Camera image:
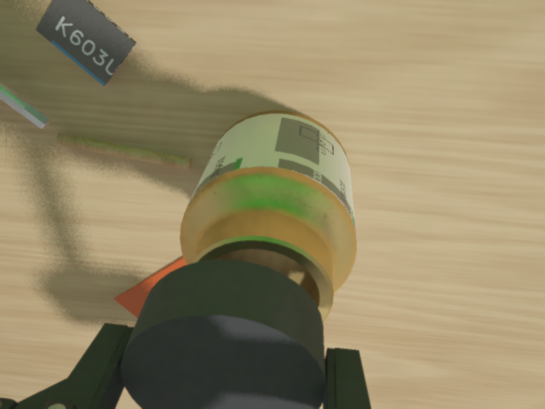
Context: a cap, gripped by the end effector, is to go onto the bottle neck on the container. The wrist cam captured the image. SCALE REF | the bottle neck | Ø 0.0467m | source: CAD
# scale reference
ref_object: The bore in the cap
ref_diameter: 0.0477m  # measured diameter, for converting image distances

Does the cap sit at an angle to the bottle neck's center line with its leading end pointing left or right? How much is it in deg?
left, 2°
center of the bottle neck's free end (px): (258, 296)
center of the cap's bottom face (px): (232, 327)
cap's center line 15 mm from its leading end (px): (225, 372)
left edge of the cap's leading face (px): (143, 312)
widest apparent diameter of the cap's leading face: 181 px
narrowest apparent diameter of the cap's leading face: 121 px
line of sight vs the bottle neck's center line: 46°
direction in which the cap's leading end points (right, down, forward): [0.06, -0.55, 0.83]
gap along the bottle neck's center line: 13 mm
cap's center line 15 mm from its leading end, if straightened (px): (223, 371)
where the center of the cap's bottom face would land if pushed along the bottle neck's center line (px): (240, 294)
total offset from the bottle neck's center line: 6 mm
